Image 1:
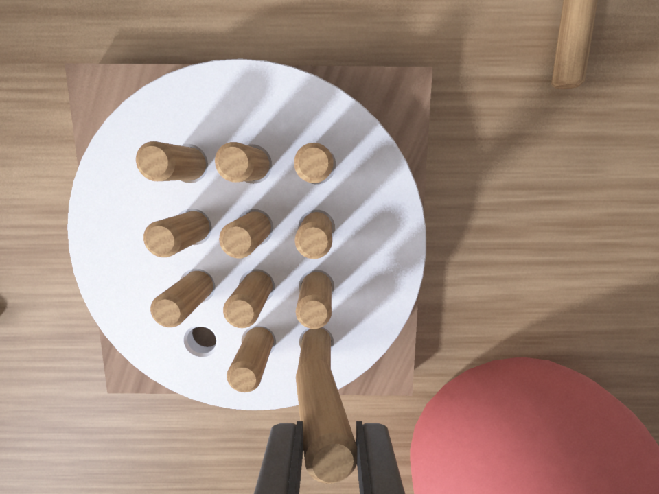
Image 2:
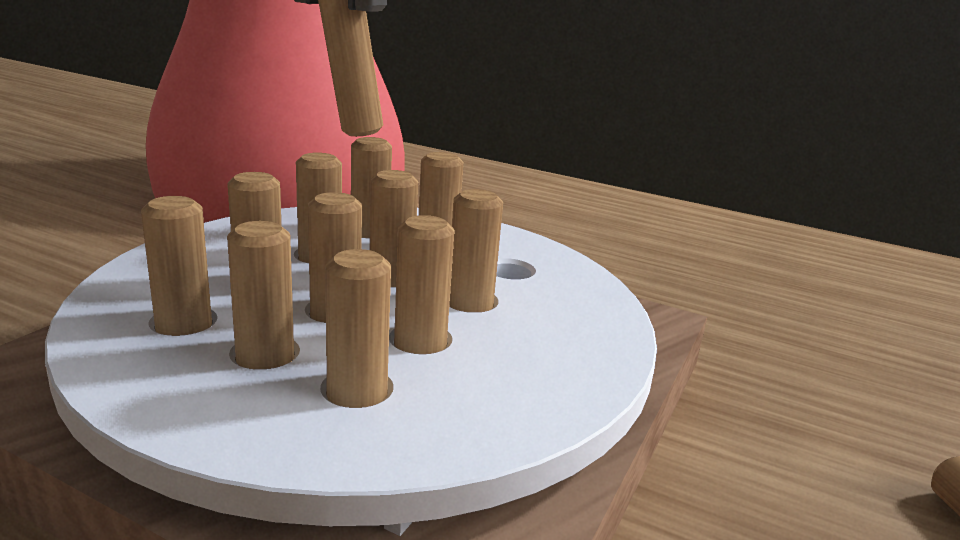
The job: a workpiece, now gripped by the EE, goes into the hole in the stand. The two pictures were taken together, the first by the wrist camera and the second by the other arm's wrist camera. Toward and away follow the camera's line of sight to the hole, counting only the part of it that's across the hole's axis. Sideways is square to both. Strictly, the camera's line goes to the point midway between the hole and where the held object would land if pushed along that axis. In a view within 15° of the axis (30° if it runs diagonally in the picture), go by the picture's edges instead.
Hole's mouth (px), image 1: [200, 341]
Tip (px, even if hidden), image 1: [313, 374]
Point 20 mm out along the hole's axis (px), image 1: [178, 371]
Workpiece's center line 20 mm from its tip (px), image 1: [322, 413]
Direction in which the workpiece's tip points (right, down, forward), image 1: [-0.14, -0.11, 0.98]
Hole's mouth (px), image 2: [510, 268]
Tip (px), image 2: [363, 132]
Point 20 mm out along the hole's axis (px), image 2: [518, 190]
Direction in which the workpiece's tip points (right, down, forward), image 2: [0.09, 0.90, 0.42]
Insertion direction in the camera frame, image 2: [-0.08, 0.91, 0.41]
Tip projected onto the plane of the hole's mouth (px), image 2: [362, 233]
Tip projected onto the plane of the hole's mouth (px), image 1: [316, 333]

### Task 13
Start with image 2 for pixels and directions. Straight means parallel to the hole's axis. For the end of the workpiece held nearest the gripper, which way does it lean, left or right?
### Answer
left

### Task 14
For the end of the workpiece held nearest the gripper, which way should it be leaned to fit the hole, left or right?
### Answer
right

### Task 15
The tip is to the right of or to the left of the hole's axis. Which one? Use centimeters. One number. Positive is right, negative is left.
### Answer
-3.81

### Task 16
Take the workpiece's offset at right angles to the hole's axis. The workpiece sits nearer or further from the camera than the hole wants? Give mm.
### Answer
Further, 17.7 mm.

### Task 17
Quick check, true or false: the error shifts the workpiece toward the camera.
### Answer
False
